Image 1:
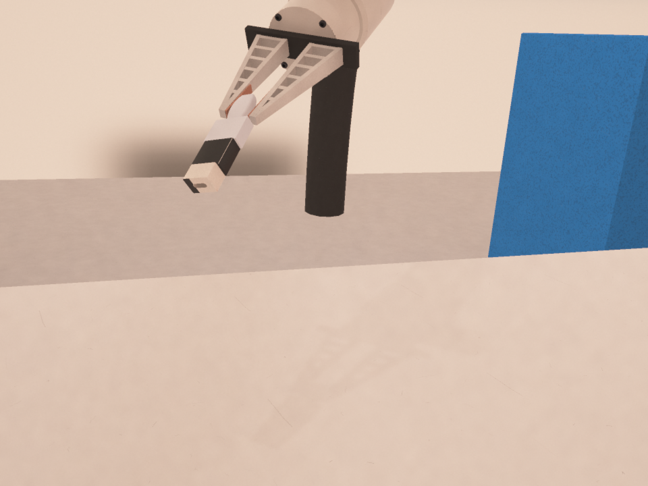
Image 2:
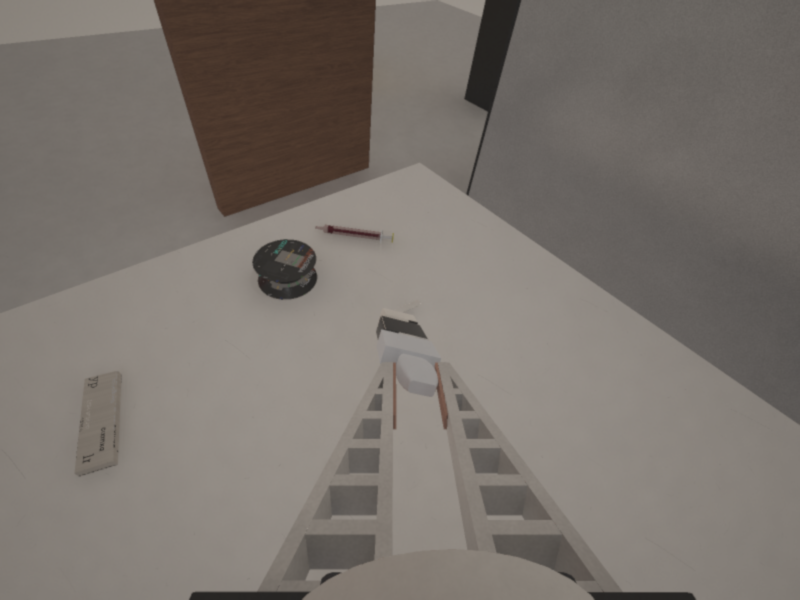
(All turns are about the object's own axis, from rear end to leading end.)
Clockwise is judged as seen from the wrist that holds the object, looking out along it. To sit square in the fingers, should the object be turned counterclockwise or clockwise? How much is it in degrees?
counterclockwise, 16°
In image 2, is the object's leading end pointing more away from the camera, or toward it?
away
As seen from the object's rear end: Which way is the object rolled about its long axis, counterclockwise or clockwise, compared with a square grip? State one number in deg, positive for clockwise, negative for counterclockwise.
16
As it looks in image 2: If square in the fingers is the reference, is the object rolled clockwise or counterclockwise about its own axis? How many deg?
clockwise, 16°
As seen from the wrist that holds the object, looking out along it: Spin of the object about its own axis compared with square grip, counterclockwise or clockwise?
clockwise
